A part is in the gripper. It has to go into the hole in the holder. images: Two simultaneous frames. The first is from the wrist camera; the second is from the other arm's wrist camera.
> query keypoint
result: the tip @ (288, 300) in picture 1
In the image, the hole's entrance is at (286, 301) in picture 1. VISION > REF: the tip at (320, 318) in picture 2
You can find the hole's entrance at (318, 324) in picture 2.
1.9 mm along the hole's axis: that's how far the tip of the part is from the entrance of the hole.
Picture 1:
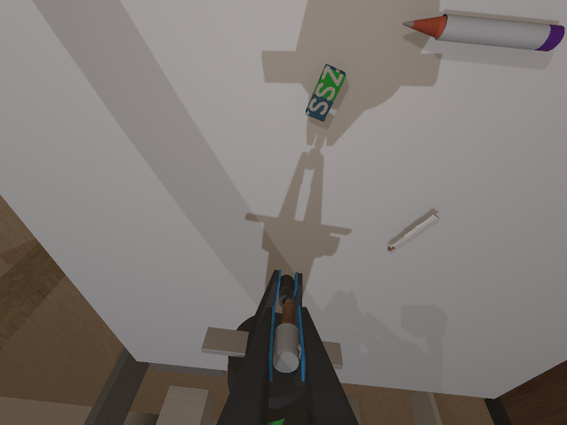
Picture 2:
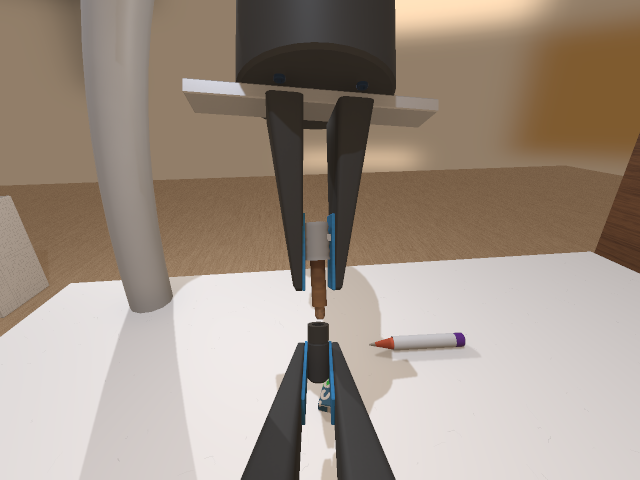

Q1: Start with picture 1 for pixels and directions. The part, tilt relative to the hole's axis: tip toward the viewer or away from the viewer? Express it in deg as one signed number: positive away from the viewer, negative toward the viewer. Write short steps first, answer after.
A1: If it were straight, the part would be seen about 35° from end-on
It's seen about 34° from end-on
Its tail end leans 35 - 34 = 1° toward the viewer, so its tip points away from the viewer
So: 1
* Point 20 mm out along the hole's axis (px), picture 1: (286, 325)
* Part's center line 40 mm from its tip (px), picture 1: (285, 356)
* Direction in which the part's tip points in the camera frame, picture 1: [0.05, -0.26, 0.96]
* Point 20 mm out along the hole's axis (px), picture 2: (317, 278)
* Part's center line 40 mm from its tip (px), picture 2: (315, 229)
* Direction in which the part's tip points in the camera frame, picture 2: [0.05, 1.00, -0.03]
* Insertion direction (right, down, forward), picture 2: [0.00, 1.00, -0.03]
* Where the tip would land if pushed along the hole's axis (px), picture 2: (320, 323)
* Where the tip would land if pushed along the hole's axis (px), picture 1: (288, 298)
